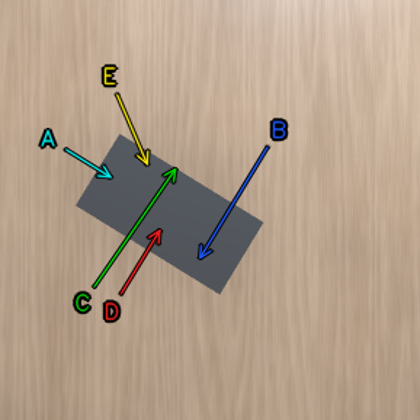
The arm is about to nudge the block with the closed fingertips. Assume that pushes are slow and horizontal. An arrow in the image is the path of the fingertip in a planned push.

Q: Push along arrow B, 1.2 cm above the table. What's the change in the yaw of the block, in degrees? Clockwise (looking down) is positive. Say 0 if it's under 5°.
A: 45
